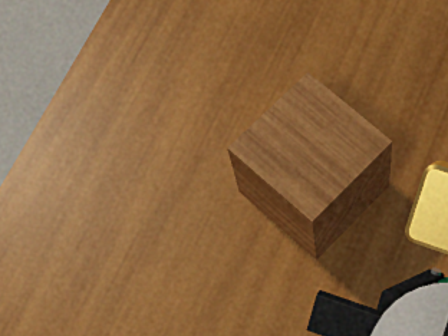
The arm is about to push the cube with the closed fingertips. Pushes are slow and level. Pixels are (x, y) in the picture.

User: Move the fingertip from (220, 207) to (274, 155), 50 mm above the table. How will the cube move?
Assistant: It slides, and turns clockwise by about 15° (seen from above).
